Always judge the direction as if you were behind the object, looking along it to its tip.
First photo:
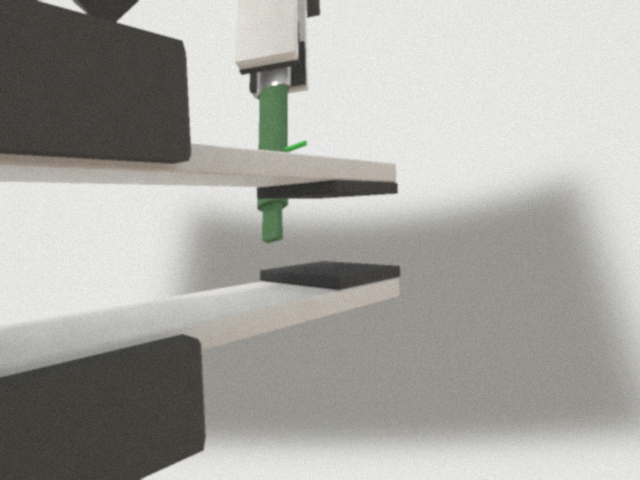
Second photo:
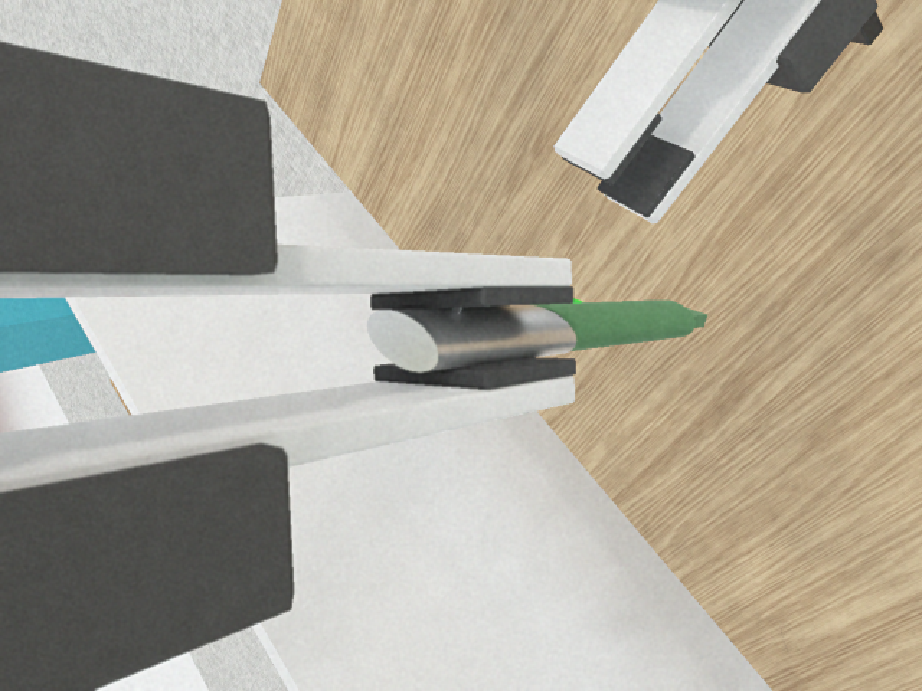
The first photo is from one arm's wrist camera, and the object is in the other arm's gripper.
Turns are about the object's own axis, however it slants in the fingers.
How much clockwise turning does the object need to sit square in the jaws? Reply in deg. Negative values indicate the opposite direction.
-20
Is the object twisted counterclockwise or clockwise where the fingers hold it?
clockwise
